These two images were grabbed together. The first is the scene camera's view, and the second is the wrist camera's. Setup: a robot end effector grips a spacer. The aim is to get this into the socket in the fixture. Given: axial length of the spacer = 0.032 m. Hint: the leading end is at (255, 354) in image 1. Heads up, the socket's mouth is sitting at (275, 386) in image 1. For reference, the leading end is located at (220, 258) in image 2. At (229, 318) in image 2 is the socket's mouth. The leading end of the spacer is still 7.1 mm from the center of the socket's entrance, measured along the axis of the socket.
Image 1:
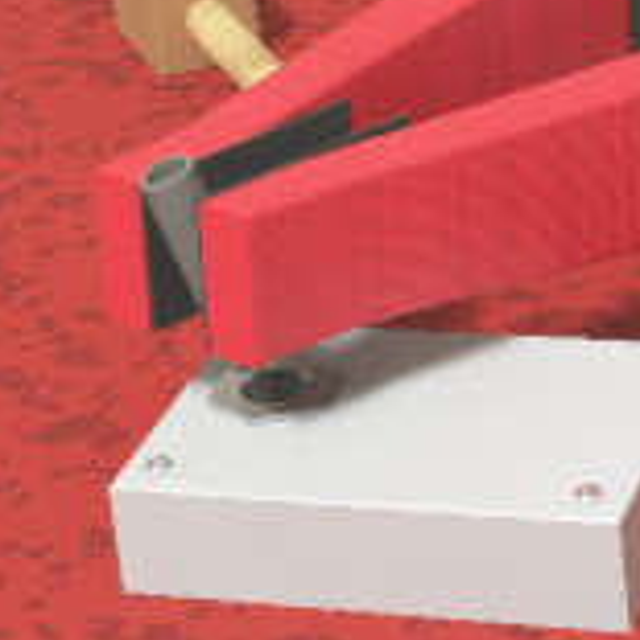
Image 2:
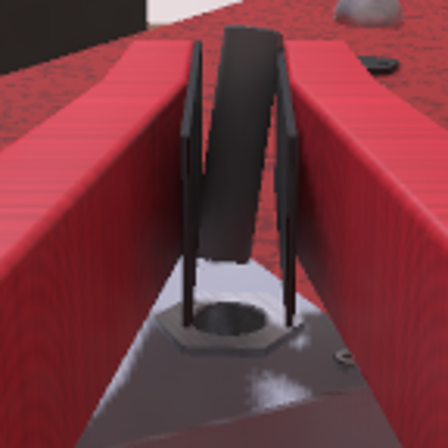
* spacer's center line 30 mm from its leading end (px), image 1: (171, 182)
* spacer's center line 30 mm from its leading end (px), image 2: (251, 43)
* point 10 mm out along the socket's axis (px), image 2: (229, 248)
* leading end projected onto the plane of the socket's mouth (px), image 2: (220, 305)
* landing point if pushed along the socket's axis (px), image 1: (261, 399)
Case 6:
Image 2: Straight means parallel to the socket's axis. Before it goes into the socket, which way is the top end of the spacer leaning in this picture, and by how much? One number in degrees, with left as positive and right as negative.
-8.4°
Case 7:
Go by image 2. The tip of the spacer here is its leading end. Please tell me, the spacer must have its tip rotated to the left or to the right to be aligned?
To the right.
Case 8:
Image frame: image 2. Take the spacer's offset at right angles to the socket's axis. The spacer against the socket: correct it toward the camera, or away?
toward the camera
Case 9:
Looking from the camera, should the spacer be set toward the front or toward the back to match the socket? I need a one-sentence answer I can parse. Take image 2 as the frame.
It should be set toward the front.
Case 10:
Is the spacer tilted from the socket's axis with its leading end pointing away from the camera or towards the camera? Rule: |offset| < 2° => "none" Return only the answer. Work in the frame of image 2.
towards
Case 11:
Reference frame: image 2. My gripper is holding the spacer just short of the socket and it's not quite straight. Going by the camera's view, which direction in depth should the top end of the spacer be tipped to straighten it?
Toward the camera
